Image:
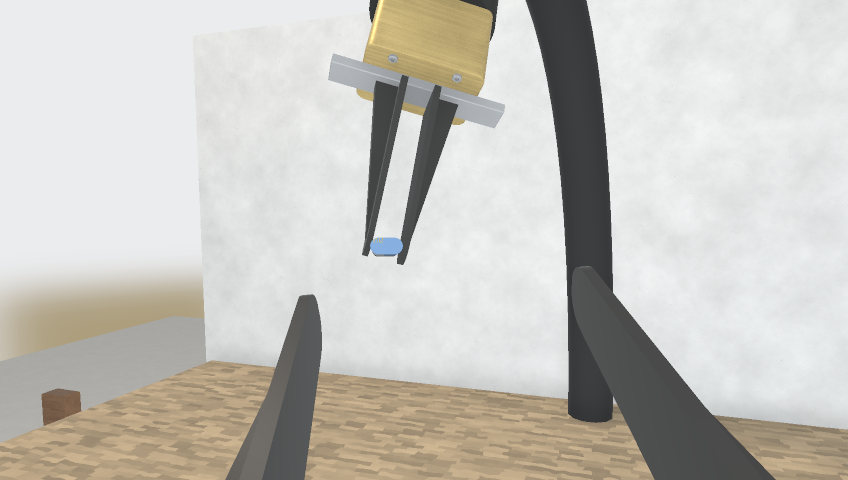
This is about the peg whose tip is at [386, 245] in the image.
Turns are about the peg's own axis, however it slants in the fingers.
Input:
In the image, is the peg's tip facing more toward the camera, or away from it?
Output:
toward

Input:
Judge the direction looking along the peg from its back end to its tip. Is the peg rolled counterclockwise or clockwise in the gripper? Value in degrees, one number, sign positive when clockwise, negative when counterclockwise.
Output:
14

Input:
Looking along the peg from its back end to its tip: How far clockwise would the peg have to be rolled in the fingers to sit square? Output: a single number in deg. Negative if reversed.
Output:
-14

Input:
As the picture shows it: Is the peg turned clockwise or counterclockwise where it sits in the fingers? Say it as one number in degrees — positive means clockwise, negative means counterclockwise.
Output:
-14
